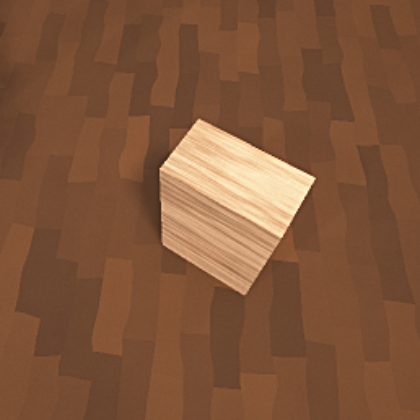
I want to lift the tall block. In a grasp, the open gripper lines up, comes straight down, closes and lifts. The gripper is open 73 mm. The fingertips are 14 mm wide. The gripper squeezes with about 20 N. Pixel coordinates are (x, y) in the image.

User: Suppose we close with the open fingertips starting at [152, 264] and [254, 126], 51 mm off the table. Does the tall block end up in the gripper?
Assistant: Yes
